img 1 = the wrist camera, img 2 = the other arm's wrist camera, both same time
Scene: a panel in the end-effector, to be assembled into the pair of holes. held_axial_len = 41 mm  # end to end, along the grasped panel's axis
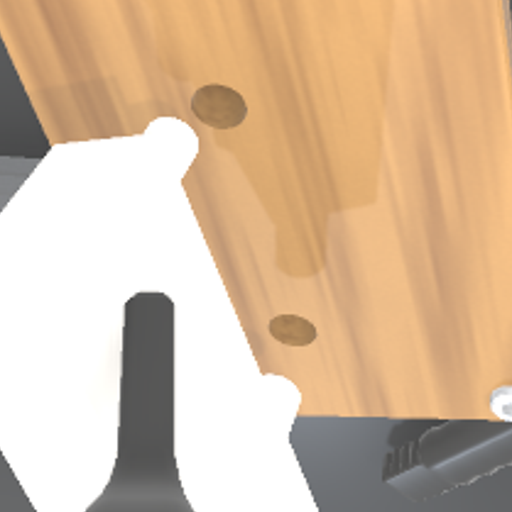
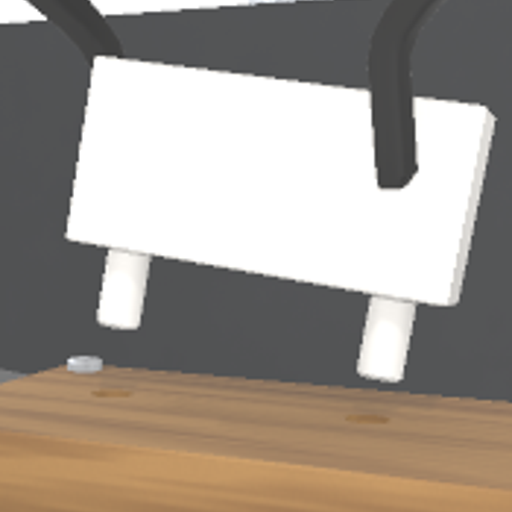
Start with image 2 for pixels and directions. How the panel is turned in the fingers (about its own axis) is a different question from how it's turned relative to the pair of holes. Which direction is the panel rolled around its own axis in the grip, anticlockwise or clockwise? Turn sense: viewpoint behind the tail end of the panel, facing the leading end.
anticlockwise
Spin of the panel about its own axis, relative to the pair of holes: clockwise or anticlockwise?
anticlockwise
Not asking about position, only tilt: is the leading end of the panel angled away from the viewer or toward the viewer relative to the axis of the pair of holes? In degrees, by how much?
toward, 3.2 degrees
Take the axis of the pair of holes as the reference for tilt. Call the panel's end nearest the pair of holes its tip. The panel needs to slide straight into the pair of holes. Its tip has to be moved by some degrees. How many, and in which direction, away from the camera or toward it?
3.2 degrees, away from the camera.
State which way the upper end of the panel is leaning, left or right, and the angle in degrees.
Right, 8.5 degrees
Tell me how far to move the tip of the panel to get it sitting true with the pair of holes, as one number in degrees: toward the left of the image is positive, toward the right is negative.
-8.5°
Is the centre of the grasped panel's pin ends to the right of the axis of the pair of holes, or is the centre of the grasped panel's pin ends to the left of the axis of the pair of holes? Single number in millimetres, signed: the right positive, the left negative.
1.2
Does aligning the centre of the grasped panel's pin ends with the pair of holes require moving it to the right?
no
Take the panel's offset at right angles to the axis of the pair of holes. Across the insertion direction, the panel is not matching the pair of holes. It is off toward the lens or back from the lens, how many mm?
Back from the lens, 2.1 mm.
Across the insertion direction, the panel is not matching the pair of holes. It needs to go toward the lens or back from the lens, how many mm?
Toward the lens, 2.1 mm.
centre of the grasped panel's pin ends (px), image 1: [229, 271]
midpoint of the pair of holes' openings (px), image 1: [258, 227]
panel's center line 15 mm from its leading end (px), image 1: [189, 353]
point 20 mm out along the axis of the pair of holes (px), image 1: [230, 345]
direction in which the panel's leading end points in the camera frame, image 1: [0.35, -0.52, 0.78]
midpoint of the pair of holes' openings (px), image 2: [234, 406]
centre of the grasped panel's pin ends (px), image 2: [243, 351]
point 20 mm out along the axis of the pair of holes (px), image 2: [238, 276]
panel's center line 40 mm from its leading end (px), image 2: [291, 89]
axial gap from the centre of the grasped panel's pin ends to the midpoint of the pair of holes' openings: 8.2 mm
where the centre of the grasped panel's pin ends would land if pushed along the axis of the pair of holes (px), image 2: [242, 403]
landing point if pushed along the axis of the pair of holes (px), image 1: [240, 226]
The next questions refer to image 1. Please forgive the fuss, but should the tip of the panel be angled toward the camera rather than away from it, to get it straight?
Yes
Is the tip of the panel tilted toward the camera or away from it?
away
